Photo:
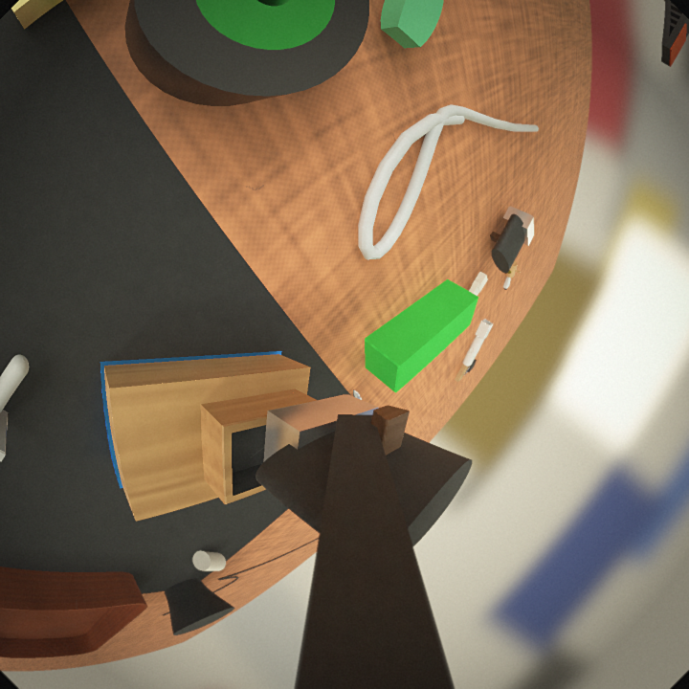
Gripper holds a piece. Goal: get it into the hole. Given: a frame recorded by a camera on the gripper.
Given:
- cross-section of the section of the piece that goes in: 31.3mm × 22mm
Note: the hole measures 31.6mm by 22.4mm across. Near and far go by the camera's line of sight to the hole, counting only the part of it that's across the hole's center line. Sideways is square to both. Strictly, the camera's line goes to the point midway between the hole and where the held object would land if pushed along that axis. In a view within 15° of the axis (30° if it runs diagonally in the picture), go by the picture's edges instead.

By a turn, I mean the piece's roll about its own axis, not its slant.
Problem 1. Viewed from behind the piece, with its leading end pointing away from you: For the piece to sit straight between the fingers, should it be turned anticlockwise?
yes
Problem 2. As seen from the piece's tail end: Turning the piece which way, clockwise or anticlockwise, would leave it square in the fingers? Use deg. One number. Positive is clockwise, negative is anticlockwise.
-13.4
